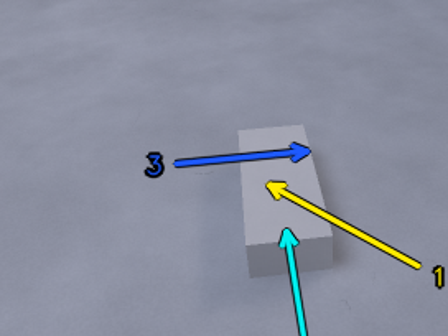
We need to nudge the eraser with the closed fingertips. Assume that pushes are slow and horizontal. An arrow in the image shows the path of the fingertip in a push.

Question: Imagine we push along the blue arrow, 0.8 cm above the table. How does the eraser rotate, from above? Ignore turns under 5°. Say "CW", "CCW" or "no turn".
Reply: CW
